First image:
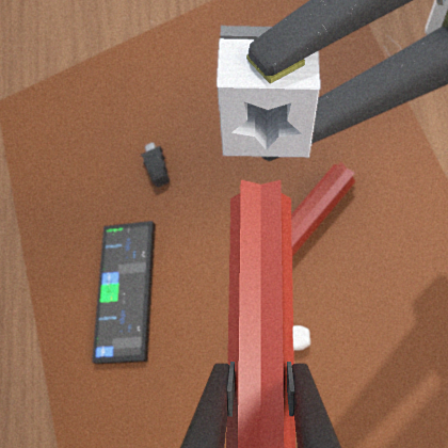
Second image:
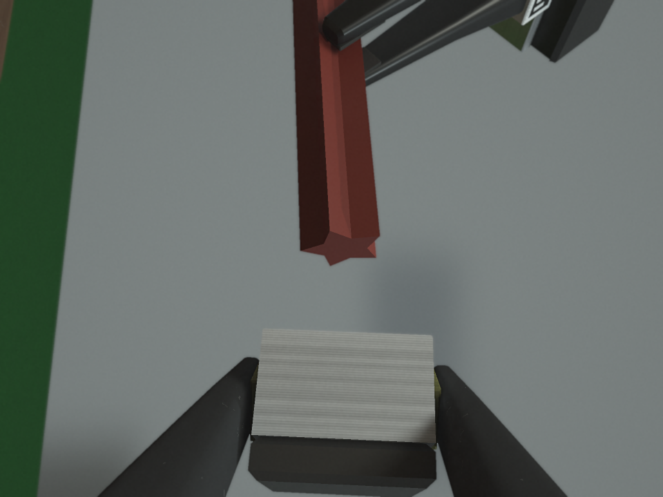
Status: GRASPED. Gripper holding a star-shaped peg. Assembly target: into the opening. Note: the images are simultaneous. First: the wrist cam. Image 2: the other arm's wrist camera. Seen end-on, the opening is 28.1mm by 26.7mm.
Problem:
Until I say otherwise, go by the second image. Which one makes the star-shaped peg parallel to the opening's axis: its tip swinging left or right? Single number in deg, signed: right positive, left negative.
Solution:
-6
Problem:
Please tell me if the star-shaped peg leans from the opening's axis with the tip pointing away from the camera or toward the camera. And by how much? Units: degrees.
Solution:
away, 1 degree
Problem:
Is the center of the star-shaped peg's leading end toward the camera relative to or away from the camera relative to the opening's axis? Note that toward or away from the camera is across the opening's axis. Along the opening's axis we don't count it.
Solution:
away
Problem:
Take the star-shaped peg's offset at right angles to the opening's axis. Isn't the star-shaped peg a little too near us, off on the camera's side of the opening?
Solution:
No
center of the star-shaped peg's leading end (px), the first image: (260, 193)
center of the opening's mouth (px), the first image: (267, 125)
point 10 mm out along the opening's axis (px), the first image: (266, 146)
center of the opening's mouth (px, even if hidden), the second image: (346, 354)
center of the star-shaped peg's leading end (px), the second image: (343, 249)
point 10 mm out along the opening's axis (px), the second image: (348, 316)
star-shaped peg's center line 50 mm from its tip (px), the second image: (333, 104)
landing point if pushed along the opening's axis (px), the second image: (338, 356)
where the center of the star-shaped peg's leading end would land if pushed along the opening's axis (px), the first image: (261, 128)
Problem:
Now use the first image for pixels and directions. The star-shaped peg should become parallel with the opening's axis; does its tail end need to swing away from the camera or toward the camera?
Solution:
toward
